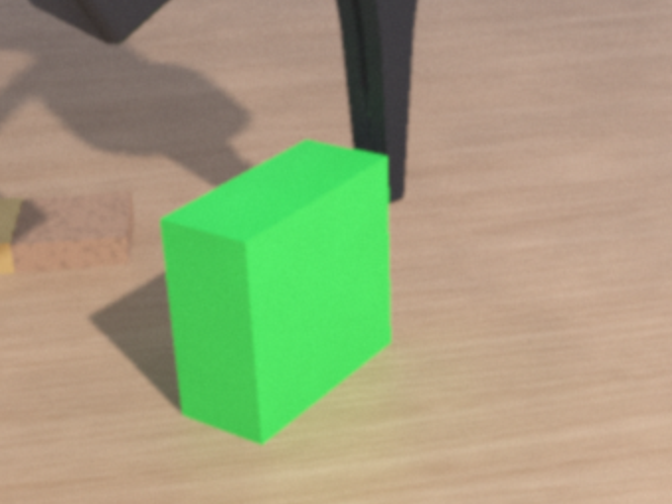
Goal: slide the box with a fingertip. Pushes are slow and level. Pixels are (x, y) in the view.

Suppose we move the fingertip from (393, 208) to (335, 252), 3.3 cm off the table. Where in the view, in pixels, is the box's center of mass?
(285, 286)

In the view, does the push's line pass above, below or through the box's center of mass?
Through it

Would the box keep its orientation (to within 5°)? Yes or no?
Yes
